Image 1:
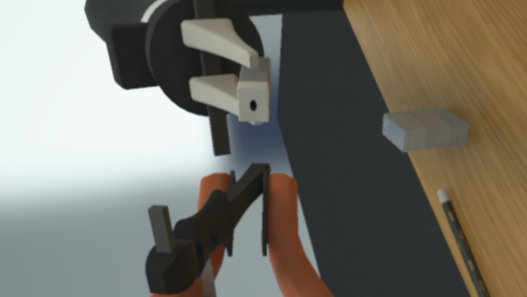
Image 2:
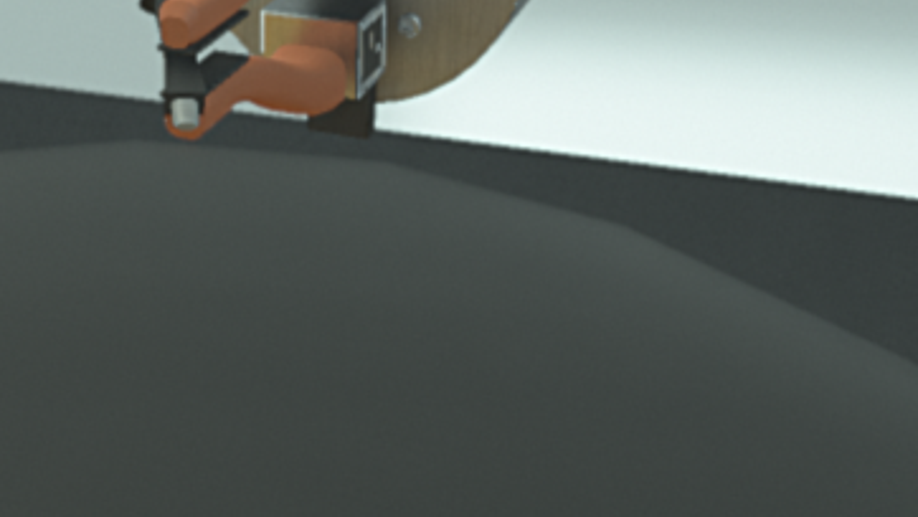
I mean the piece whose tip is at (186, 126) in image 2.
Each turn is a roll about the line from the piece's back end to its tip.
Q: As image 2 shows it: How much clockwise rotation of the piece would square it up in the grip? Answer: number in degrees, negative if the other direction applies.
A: -4
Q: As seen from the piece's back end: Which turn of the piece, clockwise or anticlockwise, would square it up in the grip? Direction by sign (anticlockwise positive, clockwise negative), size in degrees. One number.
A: -4
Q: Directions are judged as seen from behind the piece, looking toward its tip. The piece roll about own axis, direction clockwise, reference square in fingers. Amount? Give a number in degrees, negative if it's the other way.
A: -4
